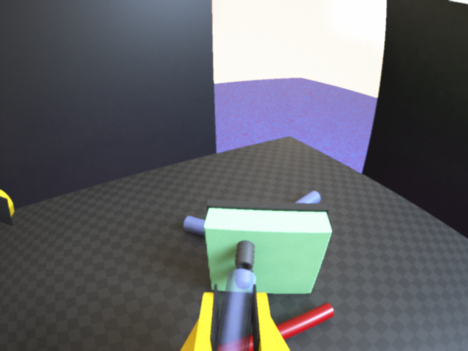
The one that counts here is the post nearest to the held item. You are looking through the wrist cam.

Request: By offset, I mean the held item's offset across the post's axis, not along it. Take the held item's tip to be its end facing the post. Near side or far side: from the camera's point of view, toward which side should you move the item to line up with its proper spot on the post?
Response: Far side
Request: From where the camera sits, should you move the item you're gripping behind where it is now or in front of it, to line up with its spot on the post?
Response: Behind
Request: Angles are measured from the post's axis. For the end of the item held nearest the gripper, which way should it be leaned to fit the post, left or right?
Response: right
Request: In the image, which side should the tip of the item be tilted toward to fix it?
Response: Left
